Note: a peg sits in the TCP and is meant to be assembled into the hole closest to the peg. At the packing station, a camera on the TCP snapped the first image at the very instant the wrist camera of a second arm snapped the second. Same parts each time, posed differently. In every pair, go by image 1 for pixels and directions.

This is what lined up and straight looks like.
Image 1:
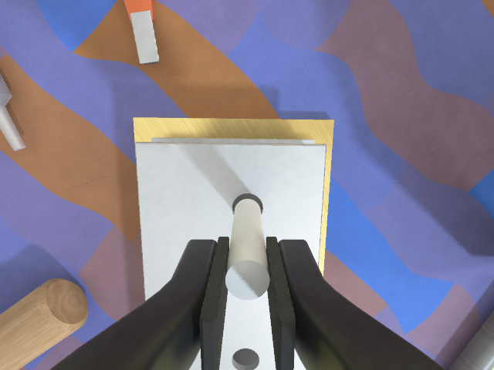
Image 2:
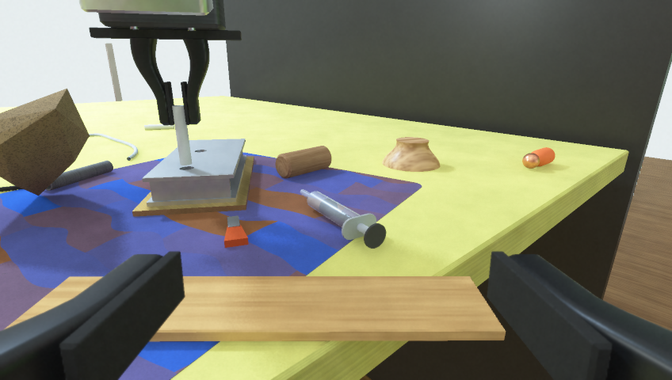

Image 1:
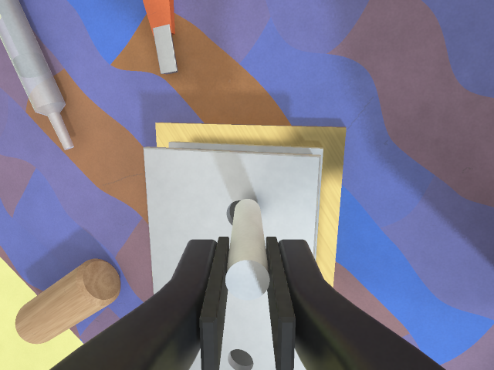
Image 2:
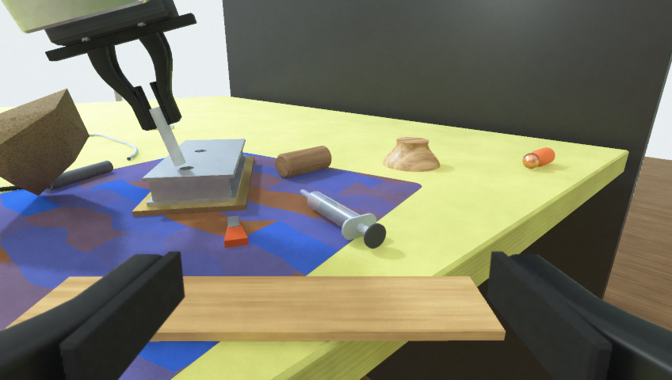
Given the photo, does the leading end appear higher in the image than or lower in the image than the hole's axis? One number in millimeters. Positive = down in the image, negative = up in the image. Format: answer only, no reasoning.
-2.9

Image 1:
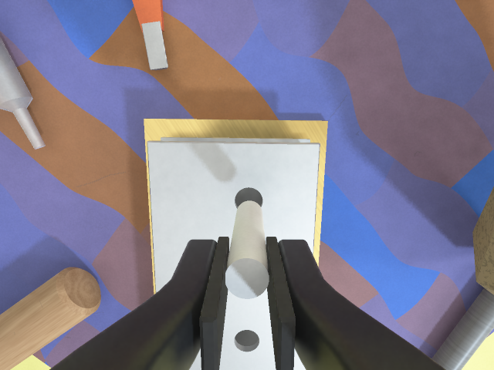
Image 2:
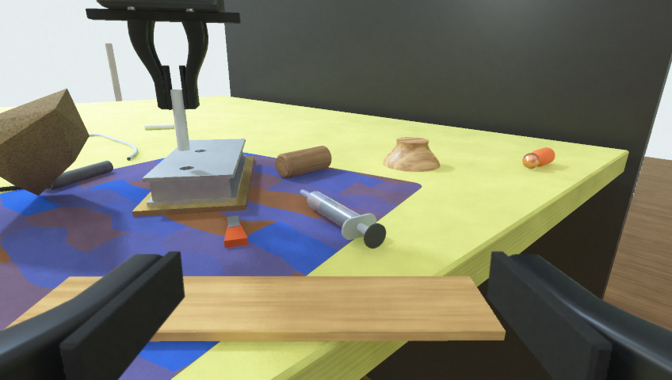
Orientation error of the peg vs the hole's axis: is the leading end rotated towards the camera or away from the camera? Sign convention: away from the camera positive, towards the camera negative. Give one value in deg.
1.3
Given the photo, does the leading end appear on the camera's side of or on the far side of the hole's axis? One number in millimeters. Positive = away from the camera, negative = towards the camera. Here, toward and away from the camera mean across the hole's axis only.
0.0

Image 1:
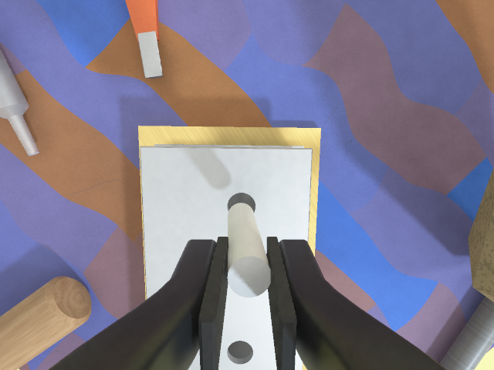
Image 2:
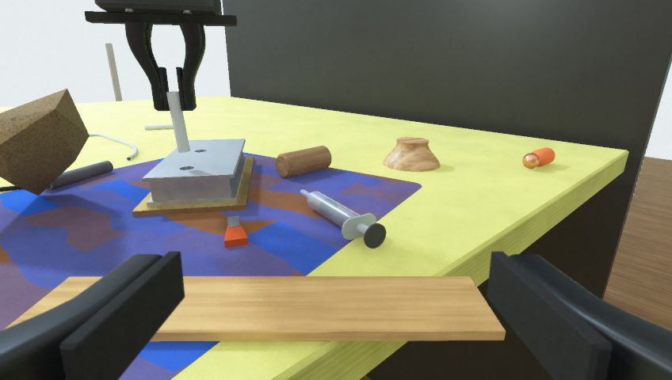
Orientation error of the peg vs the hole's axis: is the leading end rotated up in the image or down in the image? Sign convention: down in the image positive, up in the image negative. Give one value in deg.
-0.5
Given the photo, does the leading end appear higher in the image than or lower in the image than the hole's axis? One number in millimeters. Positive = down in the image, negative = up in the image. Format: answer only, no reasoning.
-0.2
